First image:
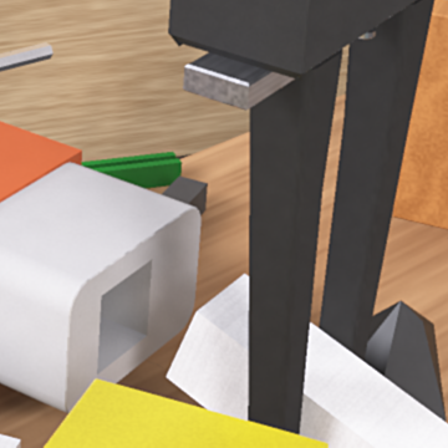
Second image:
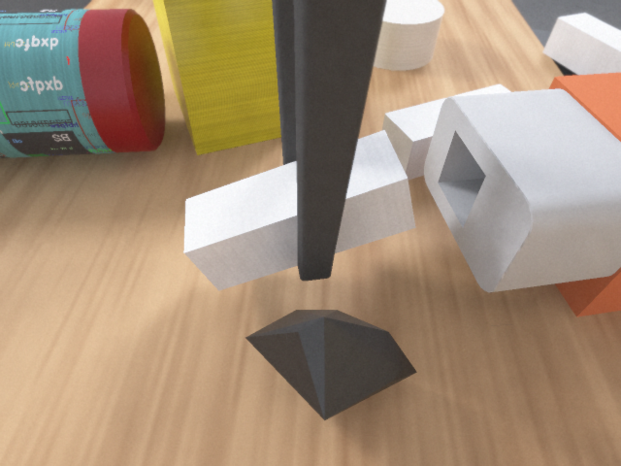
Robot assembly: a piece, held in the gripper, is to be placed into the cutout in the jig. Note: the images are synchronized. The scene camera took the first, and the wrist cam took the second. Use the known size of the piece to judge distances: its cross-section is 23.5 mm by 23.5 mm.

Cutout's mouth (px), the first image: (124, 316)
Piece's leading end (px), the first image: (205, 324)
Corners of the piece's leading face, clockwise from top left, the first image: (196, 311), (244, 273), (214, 337), (166, 376)
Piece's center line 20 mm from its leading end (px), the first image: (267, 372)
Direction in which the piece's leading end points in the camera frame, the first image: [-0.76, -0.53, 0.37]
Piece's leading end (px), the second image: (400, 179)
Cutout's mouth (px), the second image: (459, 179)
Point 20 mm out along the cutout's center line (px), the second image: (403, 185)
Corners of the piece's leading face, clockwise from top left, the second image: (384, 129), (407, 178), (415, 227), (394, 180)
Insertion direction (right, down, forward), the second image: [0.99, -0.11, 0.13]
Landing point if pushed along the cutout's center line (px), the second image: (466, 172)
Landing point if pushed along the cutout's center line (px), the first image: (131, 295)

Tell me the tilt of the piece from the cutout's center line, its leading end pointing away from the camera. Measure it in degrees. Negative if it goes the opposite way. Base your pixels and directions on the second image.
-13.1

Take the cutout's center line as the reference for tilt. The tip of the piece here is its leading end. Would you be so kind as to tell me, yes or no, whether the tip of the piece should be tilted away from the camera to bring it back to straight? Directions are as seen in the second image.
Yes

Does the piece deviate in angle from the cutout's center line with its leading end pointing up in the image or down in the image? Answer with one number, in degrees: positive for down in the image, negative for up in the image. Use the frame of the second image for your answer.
-13.1

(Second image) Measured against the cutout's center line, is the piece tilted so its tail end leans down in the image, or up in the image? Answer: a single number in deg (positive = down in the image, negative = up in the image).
13.1

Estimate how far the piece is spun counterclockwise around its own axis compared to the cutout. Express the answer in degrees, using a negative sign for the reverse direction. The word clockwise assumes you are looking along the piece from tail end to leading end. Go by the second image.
0.0

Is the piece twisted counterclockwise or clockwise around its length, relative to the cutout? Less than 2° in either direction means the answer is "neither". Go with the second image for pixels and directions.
neither

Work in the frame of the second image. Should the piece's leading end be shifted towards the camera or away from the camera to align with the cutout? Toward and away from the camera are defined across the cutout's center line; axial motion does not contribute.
Away

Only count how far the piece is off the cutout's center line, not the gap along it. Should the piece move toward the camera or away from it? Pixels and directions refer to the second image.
away
